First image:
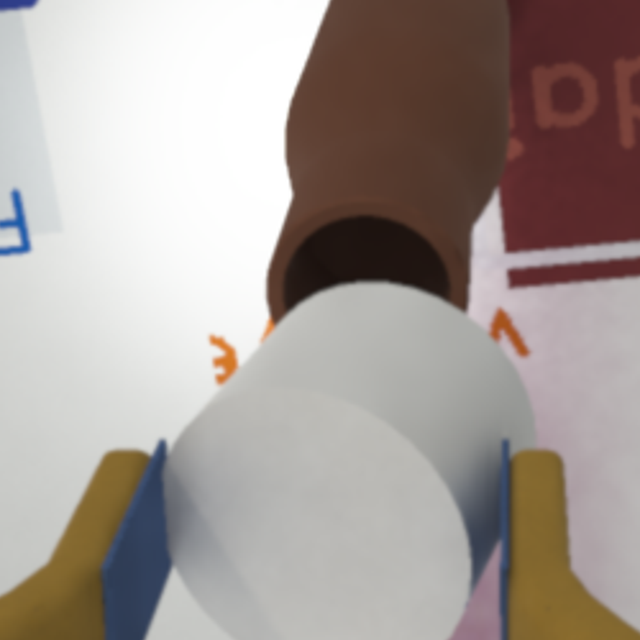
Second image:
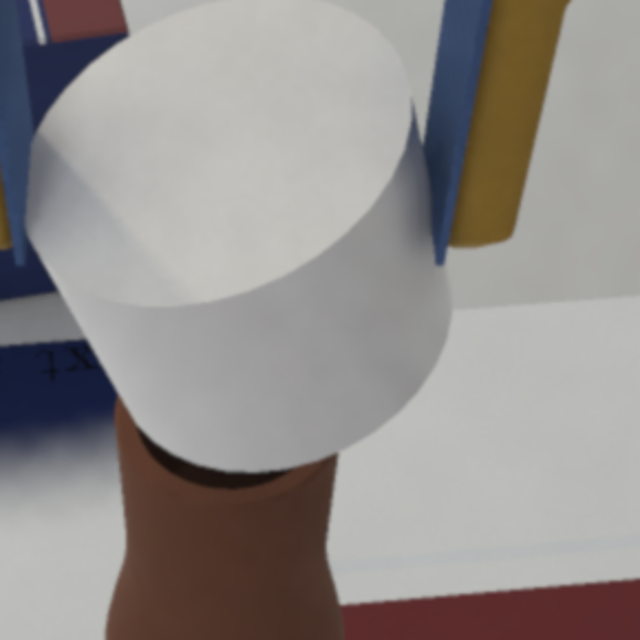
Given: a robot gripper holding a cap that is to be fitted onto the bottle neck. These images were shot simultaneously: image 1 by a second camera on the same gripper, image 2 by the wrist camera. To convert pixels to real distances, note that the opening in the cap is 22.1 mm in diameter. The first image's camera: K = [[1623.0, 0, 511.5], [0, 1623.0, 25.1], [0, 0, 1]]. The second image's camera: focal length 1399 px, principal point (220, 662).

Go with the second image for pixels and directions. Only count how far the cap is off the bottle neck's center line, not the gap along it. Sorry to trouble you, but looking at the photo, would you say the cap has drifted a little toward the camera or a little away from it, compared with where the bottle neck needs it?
toward
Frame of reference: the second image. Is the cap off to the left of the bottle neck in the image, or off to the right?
It's off to the right.
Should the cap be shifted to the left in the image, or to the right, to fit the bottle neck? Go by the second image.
It should be shifted to the left.
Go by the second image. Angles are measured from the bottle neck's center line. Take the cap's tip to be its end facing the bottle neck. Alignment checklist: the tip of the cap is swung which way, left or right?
right
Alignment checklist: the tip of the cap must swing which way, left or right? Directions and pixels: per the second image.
left
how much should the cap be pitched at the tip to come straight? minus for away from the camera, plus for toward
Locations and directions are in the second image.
+1.9°
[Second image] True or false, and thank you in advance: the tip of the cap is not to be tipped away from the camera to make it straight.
True
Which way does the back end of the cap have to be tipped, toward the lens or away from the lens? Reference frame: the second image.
Away from the lens
